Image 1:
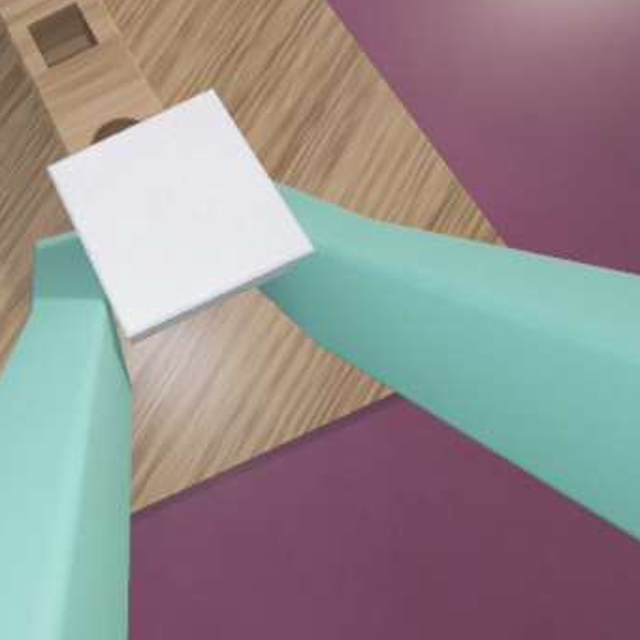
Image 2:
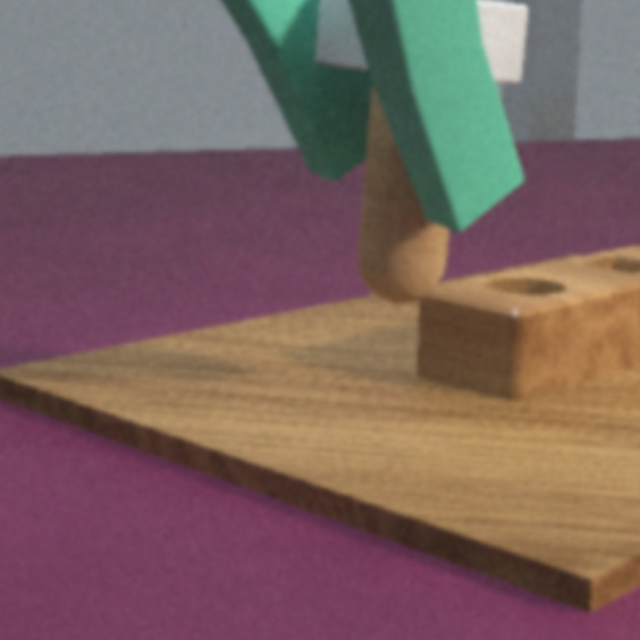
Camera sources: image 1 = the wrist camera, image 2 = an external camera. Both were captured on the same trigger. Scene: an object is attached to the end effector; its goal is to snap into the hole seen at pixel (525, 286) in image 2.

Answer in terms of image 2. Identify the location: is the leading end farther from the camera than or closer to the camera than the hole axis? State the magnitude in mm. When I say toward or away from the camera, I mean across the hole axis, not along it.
22.9 mm closer
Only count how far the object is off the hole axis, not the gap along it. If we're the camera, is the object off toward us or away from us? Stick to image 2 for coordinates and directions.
toward us
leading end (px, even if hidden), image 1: (167, 278)
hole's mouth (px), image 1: (122, 149)
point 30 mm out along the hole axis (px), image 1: (111, 100)
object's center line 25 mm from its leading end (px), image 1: (169, 255)
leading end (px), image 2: (397, 301)
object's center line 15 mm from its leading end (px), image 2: (404, 224)
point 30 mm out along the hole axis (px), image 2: (532, 142)
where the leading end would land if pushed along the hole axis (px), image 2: (397, 305)
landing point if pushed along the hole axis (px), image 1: (167, 278)
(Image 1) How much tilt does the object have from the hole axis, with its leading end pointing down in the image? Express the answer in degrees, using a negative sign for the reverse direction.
3
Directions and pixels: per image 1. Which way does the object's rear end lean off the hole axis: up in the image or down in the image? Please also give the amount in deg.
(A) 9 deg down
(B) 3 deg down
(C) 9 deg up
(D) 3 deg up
D
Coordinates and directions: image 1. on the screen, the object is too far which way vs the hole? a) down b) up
a
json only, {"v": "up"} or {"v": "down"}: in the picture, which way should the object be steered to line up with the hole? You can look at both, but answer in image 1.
{"v": "up"}
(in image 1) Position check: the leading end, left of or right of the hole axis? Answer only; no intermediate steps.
right
